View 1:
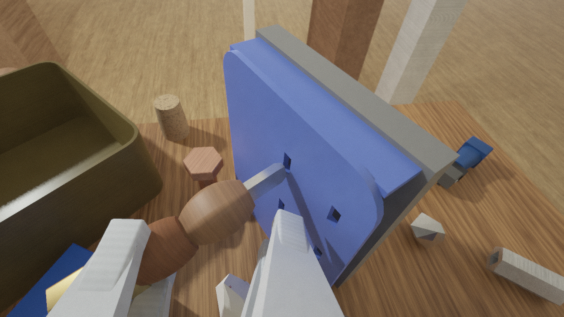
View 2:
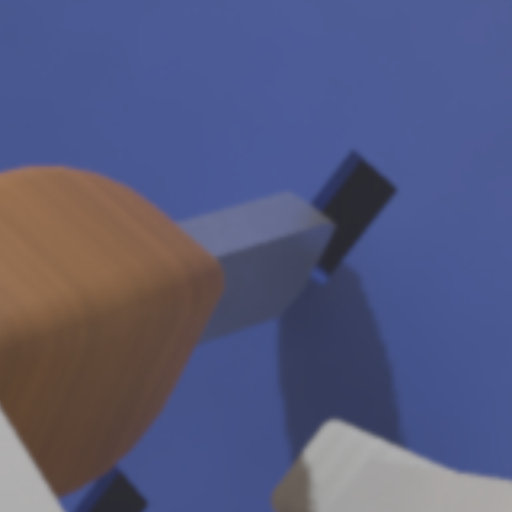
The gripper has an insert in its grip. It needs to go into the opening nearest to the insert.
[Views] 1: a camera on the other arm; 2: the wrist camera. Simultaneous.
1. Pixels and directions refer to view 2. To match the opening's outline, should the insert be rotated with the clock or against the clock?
with

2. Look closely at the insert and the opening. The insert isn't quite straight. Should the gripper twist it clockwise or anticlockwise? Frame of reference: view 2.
clockwise

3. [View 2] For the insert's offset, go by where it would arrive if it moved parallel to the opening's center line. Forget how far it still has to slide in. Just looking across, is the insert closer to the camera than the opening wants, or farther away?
farther away

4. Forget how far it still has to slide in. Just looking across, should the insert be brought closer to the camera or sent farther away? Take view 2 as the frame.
closer

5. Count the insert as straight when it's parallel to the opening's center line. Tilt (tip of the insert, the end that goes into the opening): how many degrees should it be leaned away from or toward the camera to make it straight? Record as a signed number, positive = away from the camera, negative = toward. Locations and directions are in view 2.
8°

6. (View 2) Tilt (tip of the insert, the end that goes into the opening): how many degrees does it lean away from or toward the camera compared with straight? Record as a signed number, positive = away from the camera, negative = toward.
-8°

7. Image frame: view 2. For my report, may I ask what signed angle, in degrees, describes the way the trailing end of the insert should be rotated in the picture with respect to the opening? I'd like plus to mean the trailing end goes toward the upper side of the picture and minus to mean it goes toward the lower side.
+7°

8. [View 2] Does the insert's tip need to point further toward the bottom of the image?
Yes

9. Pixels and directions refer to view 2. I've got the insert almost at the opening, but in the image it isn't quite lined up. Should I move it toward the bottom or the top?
top

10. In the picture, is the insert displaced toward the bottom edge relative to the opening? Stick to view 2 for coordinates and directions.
Yes
